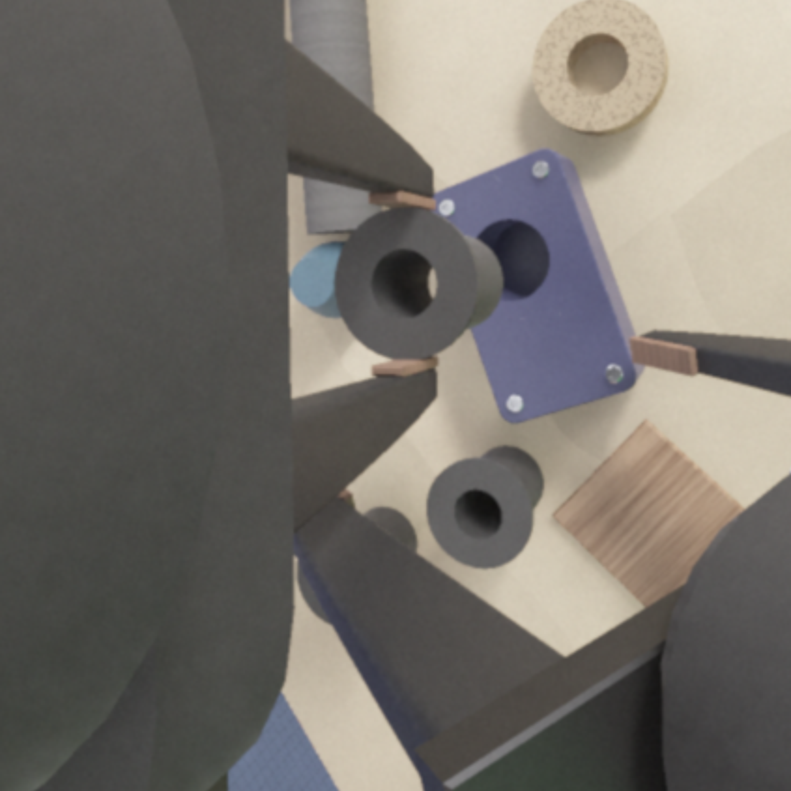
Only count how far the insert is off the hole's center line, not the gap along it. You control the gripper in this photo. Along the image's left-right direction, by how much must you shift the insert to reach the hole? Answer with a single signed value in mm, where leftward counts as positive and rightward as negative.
-2.7 mm
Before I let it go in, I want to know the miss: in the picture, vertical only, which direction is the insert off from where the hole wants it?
Down
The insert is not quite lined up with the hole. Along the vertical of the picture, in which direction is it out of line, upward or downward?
Downward
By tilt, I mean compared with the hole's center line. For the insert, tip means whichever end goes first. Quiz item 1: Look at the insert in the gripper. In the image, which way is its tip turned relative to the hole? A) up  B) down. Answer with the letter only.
B
